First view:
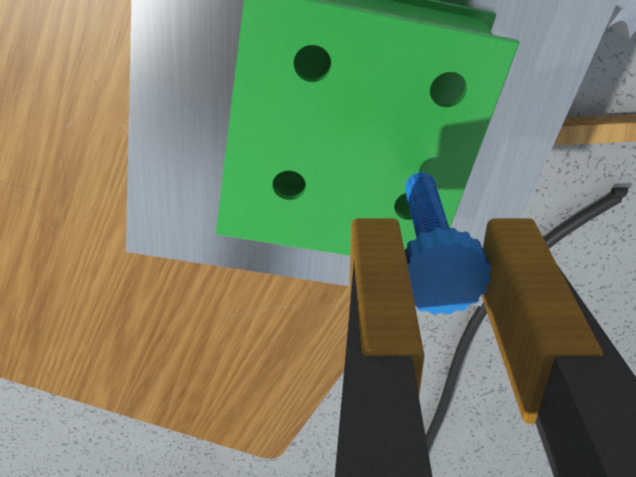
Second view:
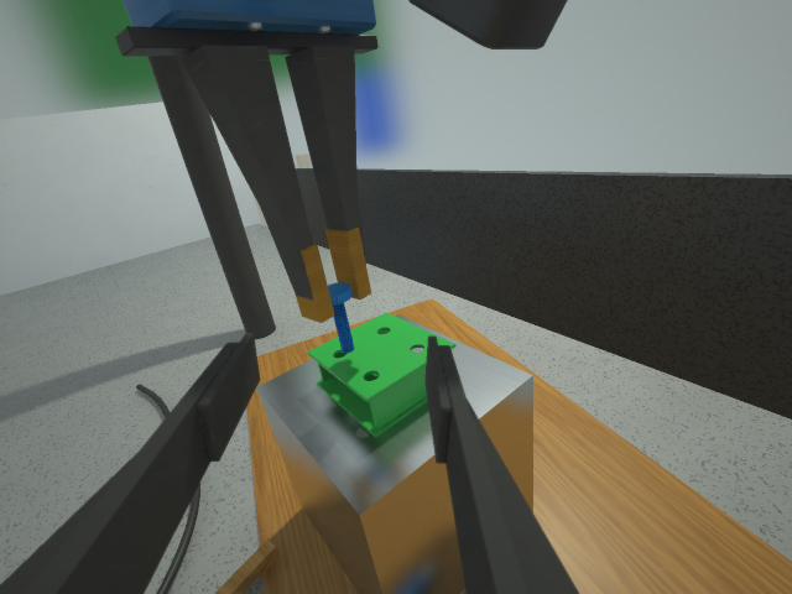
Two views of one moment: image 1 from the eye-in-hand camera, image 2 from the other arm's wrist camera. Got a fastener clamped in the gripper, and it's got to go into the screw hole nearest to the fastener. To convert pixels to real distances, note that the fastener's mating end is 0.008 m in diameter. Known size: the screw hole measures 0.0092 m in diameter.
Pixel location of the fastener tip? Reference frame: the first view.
(420, 184)
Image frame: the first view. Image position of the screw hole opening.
(410, 206)
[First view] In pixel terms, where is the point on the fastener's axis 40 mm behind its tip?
(445, 280)
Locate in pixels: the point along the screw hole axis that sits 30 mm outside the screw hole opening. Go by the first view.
(425, 271)
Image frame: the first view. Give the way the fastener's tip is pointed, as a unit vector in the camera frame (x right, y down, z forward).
[0.00, -0.57, 0.82]
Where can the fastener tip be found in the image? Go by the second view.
(348, 349)
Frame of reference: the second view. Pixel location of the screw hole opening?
(340, 353)
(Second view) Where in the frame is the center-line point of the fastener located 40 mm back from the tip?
(333, 289)
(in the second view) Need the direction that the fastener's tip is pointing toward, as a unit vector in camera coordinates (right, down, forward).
[0.15, 0.89, 0.42]
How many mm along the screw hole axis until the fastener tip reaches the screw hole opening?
6.7 mm
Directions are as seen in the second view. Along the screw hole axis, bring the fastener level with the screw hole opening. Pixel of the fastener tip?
(350, 359)
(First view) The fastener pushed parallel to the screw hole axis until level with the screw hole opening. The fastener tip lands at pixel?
(416, 172)
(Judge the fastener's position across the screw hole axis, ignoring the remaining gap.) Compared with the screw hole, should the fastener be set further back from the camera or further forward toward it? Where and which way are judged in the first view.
Further back
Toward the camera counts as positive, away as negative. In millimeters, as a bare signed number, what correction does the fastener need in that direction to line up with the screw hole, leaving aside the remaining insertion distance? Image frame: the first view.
-9.9
